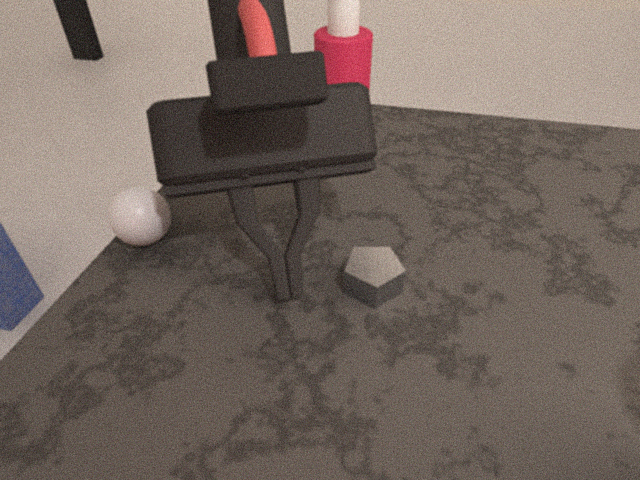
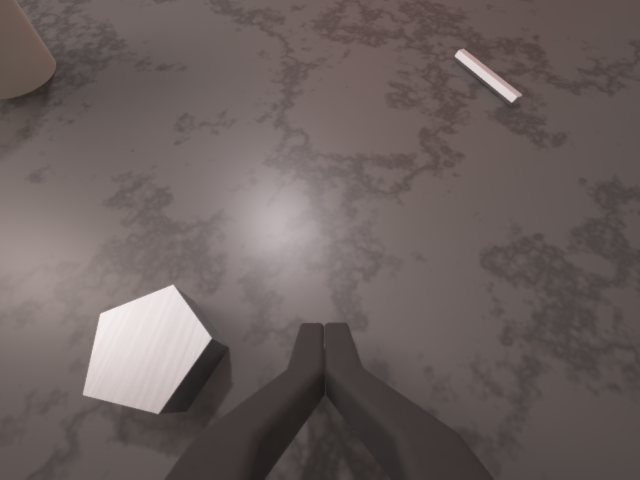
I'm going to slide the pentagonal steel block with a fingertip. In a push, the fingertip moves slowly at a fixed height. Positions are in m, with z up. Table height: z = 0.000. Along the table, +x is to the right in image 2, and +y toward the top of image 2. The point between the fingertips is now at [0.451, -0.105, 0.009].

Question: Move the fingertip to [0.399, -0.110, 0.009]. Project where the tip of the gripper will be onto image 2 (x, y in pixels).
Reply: [174, 352]

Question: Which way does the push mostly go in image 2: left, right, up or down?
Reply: left

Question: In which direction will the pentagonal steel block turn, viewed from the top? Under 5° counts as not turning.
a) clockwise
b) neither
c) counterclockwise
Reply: b

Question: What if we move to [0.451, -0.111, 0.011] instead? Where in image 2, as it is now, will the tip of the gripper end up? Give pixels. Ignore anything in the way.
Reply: [324, 353]

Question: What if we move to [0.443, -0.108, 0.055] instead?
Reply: [285, 310]
